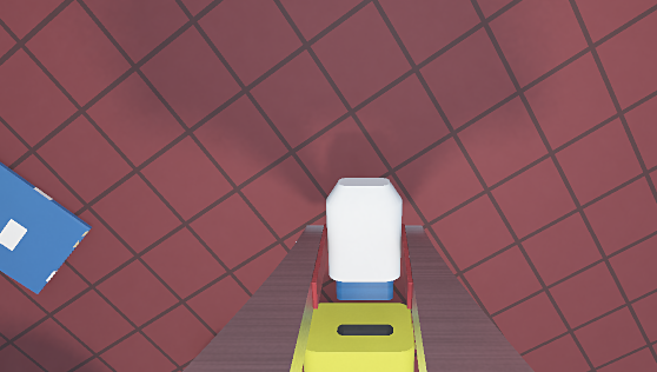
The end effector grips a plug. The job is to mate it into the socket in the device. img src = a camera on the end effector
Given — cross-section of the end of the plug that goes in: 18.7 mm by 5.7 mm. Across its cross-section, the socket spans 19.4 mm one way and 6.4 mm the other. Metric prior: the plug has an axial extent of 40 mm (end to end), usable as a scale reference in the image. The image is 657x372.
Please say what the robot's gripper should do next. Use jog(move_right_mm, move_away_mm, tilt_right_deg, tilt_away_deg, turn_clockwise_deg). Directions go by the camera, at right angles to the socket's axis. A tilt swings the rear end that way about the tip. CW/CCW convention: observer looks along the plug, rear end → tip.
jog(0.0, 0.0, 0, 0, 0)
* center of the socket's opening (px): (365, 329)
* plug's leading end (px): (364, 295)
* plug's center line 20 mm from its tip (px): (364, 242)
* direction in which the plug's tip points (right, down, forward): [0.00, 0.90, 0.43]
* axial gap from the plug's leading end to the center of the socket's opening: 13.8 mm
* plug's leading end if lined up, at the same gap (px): (364, 295)
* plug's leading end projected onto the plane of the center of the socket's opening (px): (365, 329)
